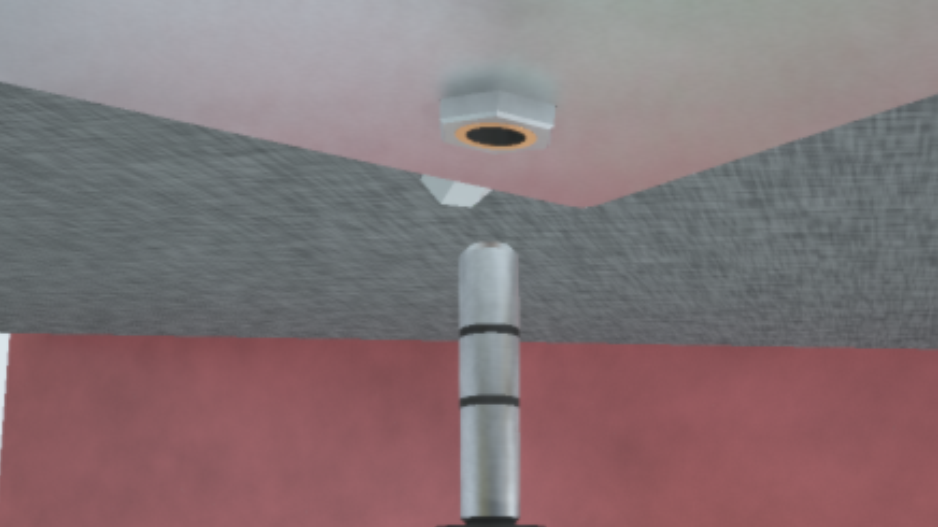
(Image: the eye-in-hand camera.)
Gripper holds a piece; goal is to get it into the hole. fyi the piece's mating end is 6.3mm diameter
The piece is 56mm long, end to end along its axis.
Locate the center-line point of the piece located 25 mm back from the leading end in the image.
(490, 479)
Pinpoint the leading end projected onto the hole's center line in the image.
(487, 249)
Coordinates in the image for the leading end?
(488, 247)
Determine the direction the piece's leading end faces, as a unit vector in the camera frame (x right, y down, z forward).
[0.00, -0.99, 0.10]
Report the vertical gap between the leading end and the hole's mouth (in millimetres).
12.3 mm
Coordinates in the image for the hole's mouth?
(495, 136)
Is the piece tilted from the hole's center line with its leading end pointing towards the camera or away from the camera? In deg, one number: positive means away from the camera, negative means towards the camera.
+5
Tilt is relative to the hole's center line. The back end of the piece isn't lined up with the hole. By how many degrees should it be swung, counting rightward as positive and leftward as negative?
-4°
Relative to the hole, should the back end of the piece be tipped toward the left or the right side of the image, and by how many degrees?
Toward the left side, 4 degrees
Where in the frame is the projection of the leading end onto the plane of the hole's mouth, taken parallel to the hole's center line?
(497, 134)
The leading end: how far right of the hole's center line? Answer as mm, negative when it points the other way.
+0.1
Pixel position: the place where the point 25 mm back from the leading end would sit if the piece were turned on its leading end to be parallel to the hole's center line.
(472, 480)
